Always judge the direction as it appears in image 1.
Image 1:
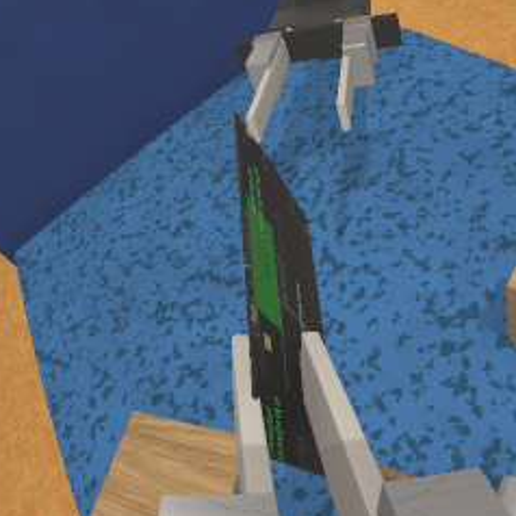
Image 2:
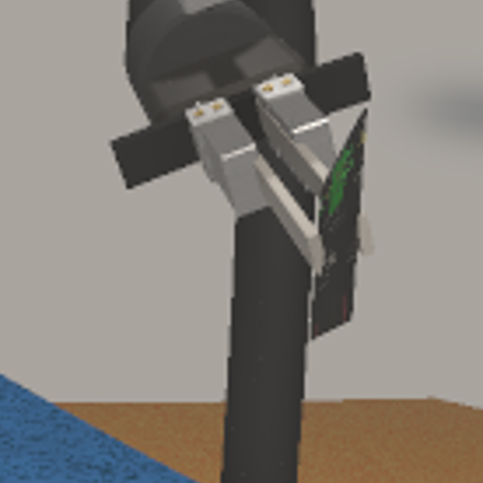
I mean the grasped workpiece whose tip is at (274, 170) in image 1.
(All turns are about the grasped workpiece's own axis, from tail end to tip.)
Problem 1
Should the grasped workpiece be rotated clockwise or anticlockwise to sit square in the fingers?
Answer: Clockwise
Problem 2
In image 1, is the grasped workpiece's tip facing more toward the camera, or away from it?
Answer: Away
